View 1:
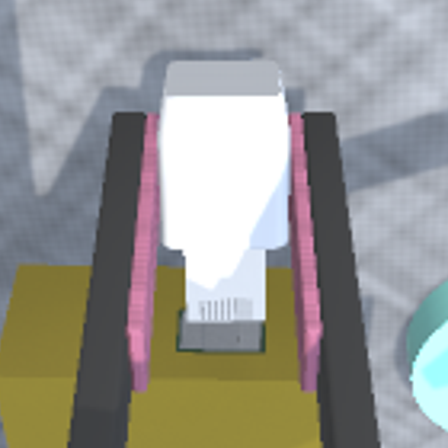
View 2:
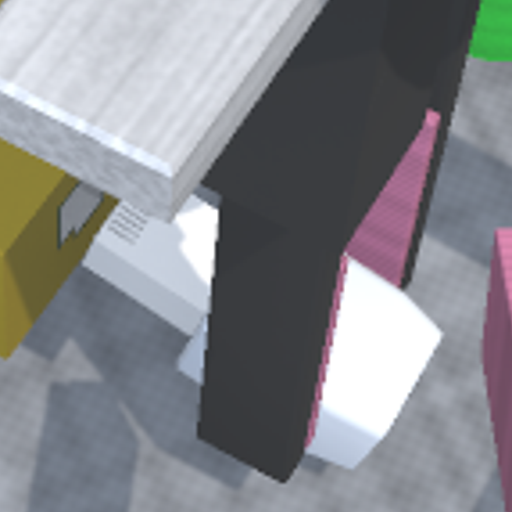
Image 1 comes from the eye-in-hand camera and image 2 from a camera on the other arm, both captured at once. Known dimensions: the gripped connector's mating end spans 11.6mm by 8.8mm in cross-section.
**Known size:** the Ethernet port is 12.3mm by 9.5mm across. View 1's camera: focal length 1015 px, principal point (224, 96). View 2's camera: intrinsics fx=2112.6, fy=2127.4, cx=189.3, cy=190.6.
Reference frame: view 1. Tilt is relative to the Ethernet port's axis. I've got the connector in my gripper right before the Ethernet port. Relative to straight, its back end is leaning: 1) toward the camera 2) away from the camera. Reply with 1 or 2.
2
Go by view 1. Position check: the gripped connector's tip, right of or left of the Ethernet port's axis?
Right
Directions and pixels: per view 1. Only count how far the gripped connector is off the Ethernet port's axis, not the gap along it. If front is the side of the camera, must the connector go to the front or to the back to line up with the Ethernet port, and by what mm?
To the front, 1.2 mm.
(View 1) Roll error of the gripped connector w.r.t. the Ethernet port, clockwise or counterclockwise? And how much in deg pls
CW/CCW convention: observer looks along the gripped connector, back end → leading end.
Counterclockwise, 1 degree
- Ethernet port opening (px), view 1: (220, 330)
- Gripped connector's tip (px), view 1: (226, 308)
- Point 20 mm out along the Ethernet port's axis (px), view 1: (220, 239)
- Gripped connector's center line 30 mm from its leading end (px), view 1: (223, 131)
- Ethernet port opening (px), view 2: (89, 188)
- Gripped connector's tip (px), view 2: (113, 213)
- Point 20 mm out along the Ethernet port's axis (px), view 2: (243, 268)
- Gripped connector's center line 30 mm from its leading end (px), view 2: (336, 361)
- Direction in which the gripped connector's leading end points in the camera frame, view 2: [-0.83, -0.55, 0.04]
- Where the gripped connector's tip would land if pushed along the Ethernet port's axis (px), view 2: (85, 198)
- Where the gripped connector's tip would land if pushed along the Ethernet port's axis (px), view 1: (226, 324)
